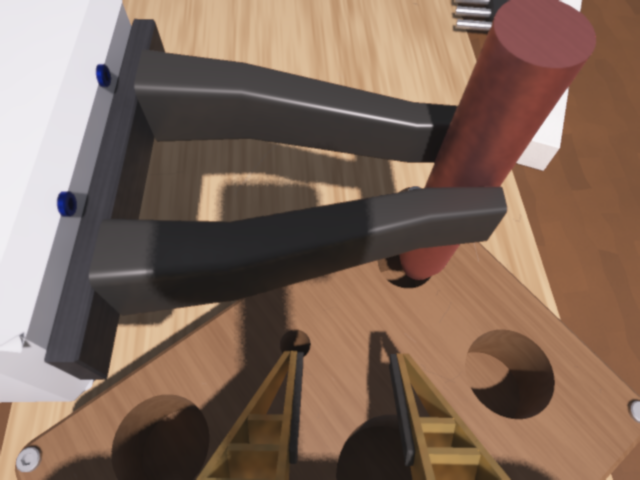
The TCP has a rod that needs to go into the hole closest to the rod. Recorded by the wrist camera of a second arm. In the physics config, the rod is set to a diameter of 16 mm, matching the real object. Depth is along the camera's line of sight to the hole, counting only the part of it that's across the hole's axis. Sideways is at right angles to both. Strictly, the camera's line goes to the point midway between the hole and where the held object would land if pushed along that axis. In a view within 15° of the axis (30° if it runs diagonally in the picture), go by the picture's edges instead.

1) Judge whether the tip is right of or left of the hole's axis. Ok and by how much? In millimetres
4.0 mm right
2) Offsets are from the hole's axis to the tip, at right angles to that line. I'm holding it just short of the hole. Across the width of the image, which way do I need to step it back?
To the left.
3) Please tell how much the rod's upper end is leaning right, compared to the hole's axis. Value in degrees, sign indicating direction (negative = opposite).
1.5
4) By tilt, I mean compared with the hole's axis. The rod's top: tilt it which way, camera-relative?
Away from the camera.
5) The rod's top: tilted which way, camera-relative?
Toward the camera.
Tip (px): (417, 264)
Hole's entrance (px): (405, 262)
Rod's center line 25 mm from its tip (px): (434, 232)
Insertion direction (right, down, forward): [-0.02, 0.47, 0.88]
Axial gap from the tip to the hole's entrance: 1.5 mm
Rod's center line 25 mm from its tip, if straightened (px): (434, 228)
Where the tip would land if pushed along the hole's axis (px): (416, 266)
